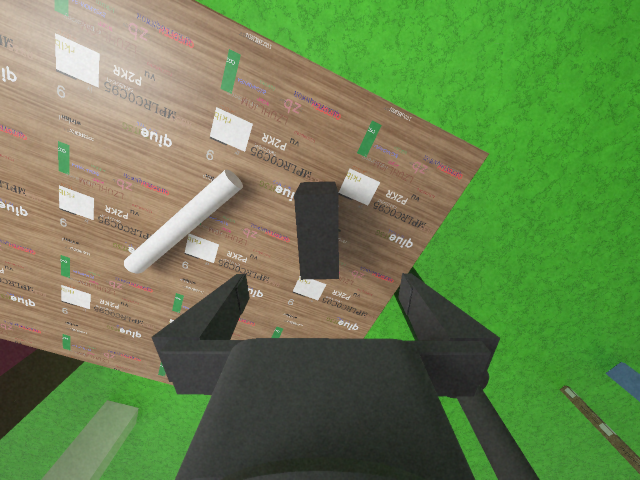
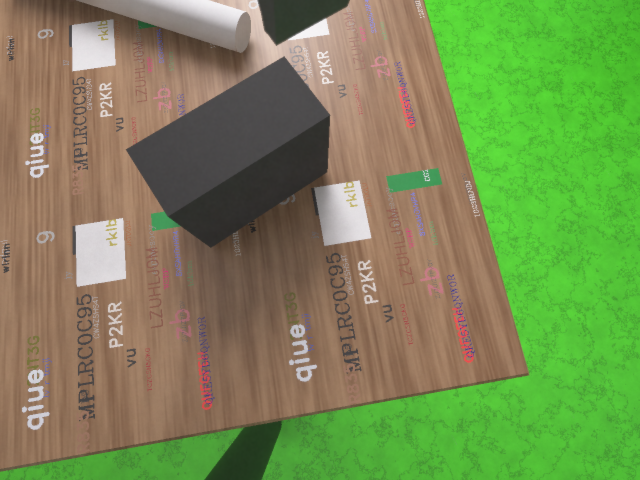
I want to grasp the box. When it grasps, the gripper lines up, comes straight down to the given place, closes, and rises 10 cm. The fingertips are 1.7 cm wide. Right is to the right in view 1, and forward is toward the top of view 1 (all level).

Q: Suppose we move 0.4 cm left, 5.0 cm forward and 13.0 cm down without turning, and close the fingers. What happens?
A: The fingers miss it, and close on air.

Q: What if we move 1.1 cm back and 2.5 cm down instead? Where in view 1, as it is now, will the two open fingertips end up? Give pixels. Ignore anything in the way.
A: (260, 278) and (387, 278)

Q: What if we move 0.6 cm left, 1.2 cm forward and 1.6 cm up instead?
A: (224, 284) and (401, 284)
